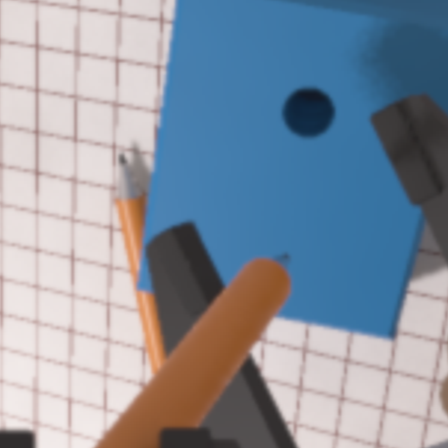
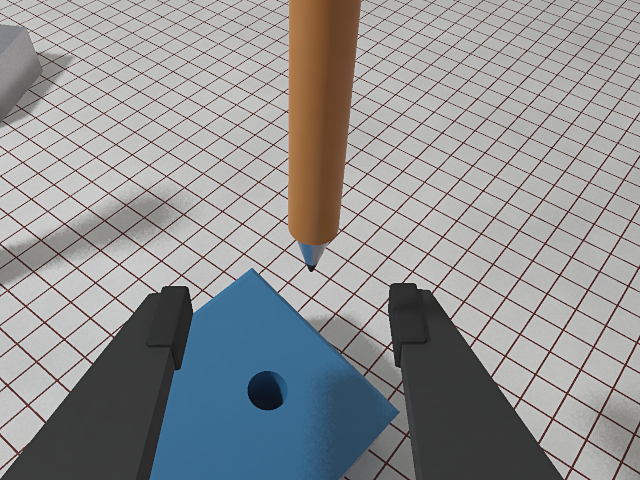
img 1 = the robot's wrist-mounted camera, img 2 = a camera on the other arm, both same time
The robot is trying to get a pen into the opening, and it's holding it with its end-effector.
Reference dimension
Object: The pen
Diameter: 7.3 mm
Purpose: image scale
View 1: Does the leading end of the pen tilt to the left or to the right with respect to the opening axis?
Right
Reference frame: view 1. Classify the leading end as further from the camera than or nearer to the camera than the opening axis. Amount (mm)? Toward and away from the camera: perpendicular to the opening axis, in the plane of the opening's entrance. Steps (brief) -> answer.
View 1: leading end at (286, 256), opening at (308, 112)
View 2: leading end at (311, 270), opening at (267, 390)
Let g be the gap along the axis, d the offset away from view 1's camera, and s the offset to the right in view 1
s ≈ 1.0 mm
In view 1 it looks 20.0 mm out along the axis: 0.3 g + 0.95 d - 0.01 s = 20.0
In view 2 it looks 19.3 mm out along the axis: 0.32 g - 0.84 d - 0.45 s = 19.3
Solving: g = 64.0 mm, d = 0.9 mm
So: Further, 0.9 mm
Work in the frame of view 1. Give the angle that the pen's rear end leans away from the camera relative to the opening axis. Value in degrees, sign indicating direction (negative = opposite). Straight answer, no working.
-1
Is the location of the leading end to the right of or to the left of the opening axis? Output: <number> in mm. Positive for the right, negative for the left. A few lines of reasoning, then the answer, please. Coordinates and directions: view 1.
Leading end at (286, 256), opening at (308, 112)
Gap along the axis ≈ 63.5 mm
Pushed straight in, it lands at (312, 118)
Its miss has a component of 5.2 px to the right
Scale that way ≈ 5.37 px/mm
Offset = 5.2 / 5.37 = 1.0 mm
So: 1.0
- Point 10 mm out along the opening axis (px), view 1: (305, 129)
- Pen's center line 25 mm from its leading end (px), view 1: (231, 327)
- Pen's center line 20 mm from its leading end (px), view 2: (316, 177)
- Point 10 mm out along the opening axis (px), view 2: (272, 376)
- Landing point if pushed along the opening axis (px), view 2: (267, 395)
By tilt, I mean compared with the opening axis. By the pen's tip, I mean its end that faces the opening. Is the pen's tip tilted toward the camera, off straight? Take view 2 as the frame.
Yes.
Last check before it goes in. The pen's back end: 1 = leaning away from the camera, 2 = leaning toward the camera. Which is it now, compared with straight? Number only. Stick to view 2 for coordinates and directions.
1
